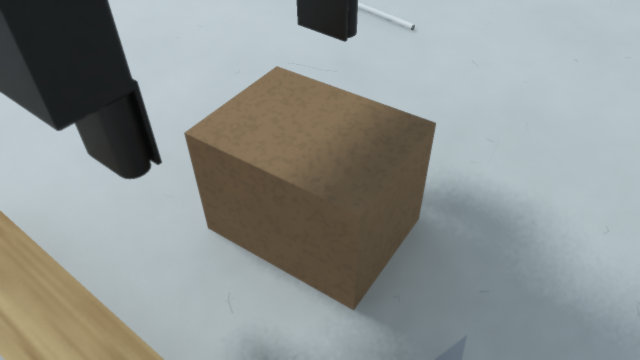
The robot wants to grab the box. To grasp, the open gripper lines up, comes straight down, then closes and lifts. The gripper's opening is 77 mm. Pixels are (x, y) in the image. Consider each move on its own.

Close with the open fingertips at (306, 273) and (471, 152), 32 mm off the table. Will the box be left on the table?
No

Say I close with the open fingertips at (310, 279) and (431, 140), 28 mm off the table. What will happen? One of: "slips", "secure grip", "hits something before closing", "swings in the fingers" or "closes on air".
secure grip

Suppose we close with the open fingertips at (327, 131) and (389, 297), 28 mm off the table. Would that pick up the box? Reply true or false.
false

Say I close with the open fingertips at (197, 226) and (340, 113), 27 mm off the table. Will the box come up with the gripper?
Yes

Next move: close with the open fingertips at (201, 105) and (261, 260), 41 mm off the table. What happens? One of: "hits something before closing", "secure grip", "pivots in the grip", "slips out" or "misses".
slips out

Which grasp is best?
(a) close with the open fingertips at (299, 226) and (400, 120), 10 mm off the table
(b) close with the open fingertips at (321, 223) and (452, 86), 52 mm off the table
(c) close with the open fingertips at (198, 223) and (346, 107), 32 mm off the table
(c)

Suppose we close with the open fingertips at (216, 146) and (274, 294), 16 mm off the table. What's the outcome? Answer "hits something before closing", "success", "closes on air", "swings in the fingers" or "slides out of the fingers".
slides out of the fingers

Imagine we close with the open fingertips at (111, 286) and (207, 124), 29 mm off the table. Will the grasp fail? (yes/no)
yes

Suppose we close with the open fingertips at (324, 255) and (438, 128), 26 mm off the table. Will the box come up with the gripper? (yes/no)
yes

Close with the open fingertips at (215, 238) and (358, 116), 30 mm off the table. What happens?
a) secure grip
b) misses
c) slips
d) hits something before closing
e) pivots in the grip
a
